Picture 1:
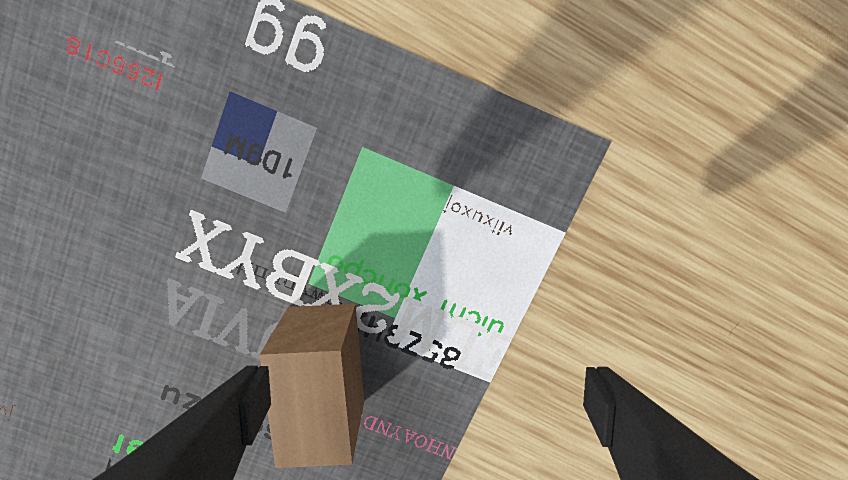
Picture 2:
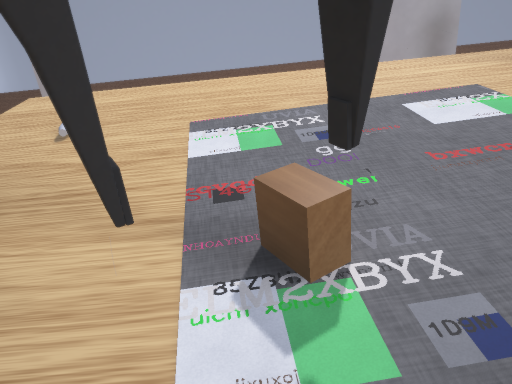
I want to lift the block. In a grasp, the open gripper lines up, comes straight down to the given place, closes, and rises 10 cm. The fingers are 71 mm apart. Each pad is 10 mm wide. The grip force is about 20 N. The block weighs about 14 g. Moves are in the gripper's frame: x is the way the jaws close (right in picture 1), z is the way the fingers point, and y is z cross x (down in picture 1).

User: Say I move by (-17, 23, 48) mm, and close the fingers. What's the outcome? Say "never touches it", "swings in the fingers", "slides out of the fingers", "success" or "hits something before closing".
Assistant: success

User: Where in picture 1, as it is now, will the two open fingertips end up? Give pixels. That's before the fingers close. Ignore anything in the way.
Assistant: (260, 375) and (486, 376)

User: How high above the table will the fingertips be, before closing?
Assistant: 4 mm
